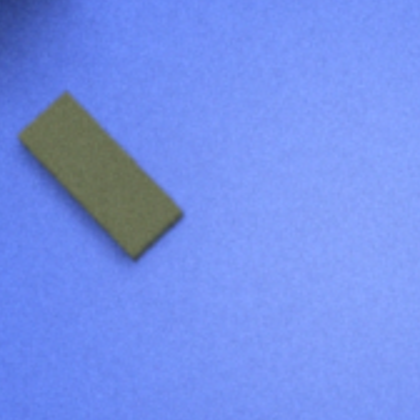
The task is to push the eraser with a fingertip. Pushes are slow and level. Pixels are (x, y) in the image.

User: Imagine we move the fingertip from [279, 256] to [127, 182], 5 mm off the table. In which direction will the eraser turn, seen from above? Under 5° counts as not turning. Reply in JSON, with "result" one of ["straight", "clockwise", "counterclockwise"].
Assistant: {"result": "straight"}
